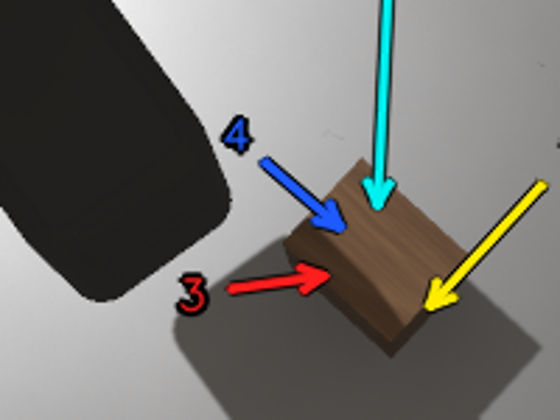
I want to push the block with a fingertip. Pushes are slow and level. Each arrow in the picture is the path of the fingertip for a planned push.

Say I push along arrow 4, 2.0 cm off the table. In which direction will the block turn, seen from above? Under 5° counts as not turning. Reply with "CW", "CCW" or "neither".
neither
